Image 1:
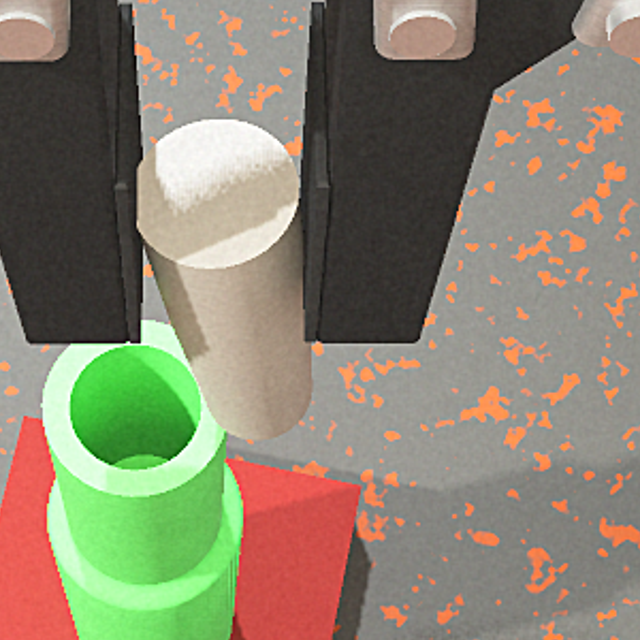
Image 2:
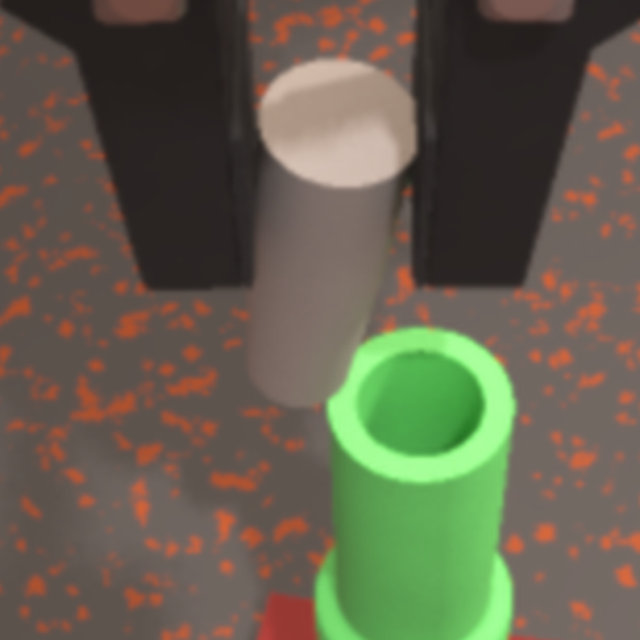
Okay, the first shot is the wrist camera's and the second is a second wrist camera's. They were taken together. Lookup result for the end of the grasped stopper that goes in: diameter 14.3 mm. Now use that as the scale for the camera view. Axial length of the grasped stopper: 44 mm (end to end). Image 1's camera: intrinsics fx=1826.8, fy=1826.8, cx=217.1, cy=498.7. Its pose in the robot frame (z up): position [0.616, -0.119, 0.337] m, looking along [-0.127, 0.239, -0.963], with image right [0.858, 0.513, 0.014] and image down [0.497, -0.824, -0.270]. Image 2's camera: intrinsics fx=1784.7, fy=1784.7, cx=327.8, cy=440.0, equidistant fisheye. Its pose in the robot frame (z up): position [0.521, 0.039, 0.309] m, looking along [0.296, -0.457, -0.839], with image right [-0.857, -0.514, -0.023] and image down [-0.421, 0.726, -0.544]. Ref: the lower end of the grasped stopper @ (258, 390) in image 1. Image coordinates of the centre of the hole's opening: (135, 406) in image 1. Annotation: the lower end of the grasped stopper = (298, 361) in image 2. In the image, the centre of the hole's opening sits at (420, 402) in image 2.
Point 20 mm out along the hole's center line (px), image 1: (129, 346)
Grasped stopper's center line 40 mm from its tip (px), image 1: (219, 214)
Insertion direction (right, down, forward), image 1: [-0.01, 0.27, 0.96]
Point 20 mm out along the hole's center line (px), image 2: (424, 298)
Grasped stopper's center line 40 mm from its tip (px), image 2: (336, 146)
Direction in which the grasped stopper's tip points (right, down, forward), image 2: [-0.10, 0.47, 0.88]
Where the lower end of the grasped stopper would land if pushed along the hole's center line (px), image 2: (301, 399)
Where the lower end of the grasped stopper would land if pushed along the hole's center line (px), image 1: (256, 412)
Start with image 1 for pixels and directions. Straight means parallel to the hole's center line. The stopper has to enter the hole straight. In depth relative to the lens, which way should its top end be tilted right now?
Toward the lens
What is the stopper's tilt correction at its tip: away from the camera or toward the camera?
The tip needs 5° away from the camera.
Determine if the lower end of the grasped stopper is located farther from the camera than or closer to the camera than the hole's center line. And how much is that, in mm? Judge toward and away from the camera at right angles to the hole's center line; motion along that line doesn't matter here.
Closer, 0.6 mm
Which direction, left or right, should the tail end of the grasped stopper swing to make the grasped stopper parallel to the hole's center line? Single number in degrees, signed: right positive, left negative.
7
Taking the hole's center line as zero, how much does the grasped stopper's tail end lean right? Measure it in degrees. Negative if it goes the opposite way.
-7
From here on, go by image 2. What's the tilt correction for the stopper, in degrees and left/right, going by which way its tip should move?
7° right
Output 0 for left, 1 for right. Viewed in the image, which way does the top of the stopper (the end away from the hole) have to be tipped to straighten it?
0
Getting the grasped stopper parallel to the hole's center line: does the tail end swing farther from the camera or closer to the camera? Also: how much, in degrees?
Farther, 5 deg
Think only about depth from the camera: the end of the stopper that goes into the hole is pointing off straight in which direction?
Away from the camera
